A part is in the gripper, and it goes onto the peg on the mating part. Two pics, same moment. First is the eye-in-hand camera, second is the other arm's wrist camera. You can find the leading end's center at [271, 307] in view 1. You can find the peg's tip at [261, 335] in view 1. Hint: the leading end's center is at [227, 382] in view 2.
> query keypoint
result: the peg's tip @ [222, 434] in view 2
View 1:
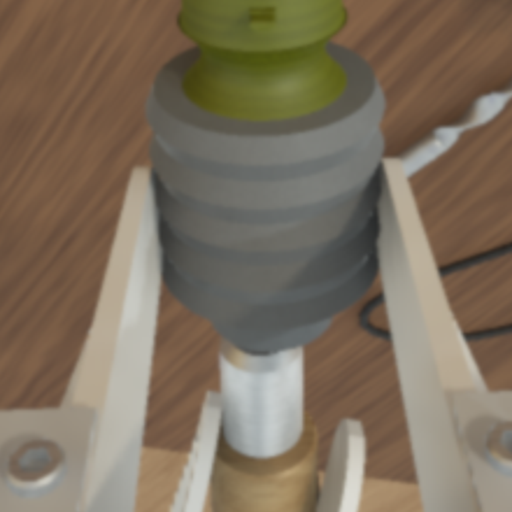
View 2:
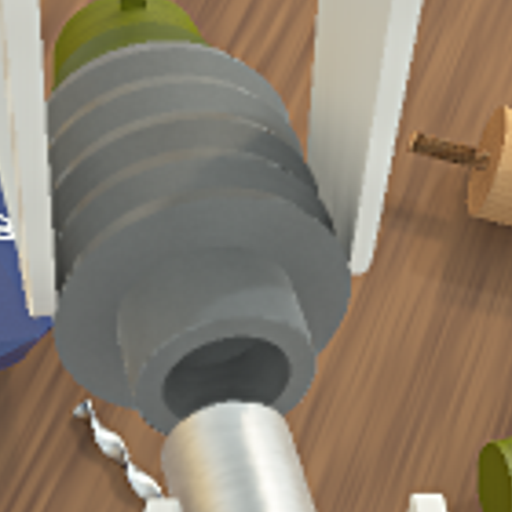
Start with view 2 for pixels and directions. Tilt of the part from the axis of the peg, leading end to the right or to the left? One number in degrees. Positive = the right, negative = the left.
1

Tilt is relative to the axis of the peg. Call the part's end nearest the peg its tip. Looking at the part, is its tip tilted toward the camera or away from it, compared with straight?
away
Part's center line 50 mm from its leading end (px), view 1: [263, 49]
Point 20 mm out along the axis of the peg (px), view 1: [259, 241]
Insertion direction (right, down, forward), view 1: [0.01, 0.92, 0.40]
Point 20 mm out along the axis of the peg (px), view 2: [189, 316]
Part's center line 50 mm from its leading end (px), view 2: [147, 121]
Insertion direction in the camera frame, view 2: [0.24, 0.68, -0.69]
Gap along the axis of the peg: 7.0 mm
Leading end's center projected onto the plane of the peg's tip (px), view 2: [239, 425]
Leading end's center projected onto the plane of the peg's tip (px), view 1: [272, 339]

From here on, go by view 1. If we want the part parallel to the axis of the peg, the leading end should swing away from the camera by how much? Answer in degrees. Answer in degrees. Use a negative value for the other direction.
-2

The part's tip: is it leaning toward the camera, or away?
away

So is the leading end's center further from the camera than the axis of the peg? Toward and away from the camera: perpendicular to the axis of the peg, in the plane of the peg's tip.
No

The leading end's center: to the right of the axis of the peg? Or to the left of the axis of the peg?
Right

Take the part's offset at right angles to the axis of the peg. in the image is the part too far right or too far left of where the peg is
too far right
